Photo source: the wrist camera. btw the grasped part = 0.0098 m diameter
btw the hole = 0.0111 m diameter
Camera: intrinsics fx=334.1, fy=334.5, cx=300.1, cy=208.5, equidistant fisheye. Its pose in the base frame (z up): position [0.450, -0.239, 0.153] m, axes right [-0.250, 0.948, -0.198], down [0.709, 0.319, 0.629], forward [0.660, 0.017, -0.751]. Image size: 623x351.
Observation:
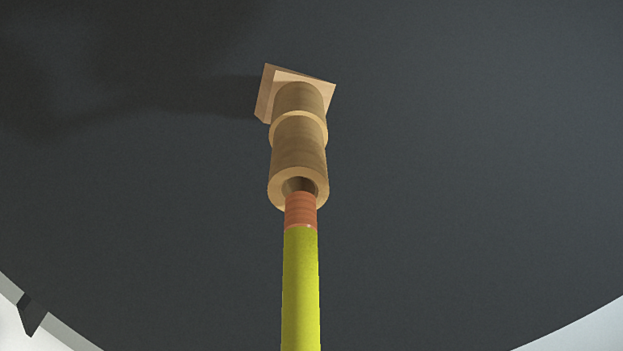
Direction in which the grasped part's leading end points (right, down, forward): [0.00, -0.82, 0.58]
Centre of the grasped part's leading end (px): [300, 198]
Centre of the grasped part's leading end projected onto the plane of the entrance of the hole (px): [300, 191]
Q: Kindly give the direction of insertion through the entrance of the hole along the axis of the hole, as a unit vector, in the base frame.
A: [0.00, -0.21, -0.98]
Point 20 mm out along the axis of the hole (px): [298, 237]
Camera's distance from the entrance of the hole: 10.8 cm
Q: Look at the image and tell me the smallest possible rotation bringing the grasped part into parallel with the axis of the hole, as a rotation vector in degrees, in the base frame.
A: [3, -11, 2]
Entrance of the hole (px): [298, 191]
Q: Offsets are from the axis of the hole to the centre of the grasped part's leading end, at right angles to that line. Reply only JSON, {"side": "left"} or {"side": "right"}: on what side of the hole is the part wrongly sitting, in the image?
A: {"side": "right"}
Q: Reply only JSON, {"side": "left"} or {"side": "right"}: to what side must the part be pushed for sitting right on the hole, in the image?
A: {"side": "left"}
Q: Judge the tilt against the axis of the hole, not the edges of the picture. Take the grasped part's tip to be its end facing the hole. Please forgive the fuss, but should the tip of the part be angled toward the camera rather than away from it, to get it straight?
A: No
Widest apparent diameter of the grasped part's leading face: 25 px
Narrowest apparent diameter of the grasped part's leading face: 15 px
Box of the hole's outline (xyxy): [281, 178, 315, 204]
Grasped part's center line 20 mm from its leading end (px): [300, 254]
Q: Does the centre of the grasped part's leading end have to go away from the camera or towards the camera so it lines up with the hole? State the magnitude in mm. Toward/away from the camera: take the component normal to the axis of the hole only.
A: 0.0 mm
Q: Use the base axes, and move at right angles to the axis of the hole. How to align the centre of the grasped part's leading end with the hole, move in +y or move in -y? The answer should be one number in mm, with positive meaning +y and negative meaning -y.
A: -0.7
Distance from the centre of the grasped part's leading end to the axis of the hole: 0.7 mm
